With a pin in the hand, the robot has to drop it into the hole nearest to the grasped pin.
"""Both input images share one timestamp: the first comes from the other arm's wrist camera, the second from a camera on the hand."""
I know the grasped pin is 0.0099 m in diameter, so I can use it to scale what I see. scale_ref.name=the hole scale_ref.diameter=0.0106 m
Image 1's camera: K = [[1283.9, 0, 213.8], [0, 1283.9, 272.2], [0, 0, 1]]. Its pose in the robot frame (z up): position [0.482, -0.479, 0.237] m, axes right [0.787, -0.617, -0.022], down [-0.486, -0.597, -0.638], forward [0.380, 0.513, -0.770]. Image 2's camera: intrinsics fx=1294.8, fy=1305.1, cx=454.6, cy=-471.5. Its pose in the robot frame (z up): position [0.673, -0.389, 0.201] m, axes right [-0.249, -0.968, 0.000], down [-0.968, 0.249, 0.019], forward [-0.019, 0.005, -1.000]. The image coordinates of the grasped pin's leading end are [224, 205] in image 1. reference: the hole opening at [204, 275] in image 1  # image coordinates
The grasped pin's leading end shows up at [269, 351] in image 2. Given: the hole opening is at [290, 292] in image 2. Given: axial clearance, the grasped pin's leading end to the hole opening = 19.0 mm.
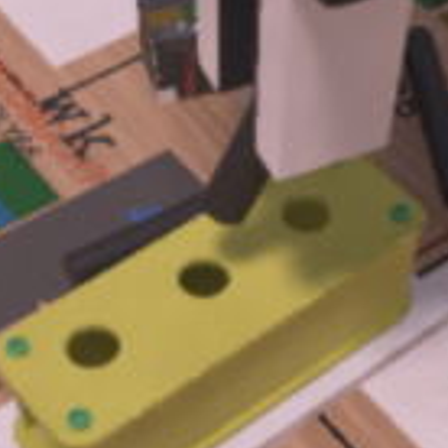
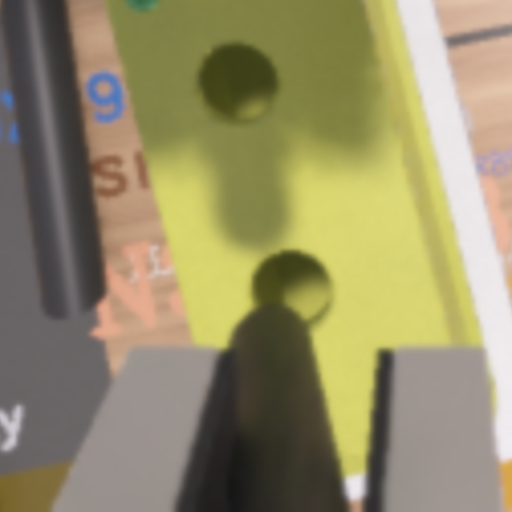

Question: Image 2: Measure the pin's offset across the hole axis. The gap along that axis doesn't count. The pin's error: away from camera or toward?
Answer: Toward the camera.

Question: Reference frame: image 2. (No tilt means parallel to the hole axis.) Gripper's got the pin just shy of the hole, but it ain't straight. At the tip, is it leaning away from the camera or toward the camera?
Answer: Away

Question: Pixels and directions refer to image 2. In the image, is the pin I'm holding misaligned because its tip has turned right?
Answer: No

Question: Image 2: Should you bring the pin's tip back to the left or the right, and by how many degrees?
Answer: The right, 5.9°
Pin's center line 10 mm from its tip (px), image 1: [242, 173]
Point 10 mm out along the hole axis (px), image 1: [202, 243]
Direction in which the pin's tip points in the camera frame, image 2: [-0.17, 0.29, 0.94]
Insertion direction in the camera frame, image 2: [0.00, -0.02, 1.00]
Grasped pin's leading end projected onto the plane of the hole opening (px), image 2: [290, 255]
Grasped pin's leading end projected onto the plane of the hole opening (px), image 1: [225, 268]

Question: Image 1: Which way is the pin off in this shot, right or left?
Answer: It's off to the right.

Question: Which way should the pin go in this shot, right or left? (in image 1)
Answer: It should go left.

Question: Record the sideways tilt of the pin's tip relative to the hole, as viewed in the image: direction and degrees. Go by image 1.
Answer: Left, 20.7°

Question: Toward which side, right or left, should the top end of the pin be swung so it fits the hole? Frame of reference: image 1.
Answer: left
